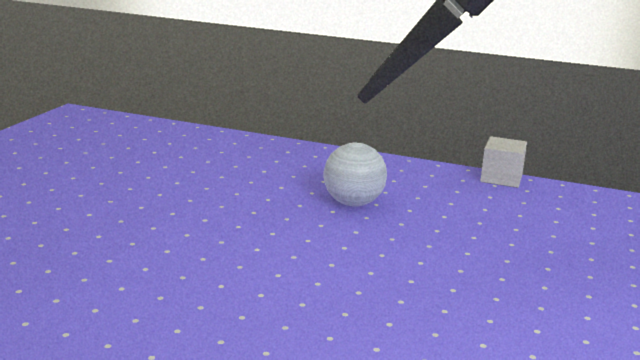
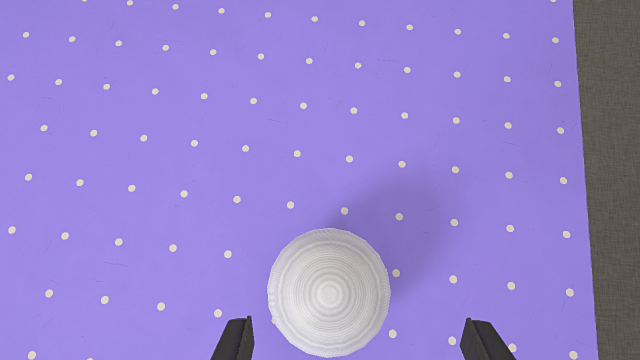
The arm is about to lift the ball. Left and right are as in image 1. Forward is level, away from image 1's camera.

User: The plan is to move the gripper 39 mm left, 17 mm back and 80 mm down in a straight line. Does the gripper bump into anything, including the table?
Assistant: Yes.
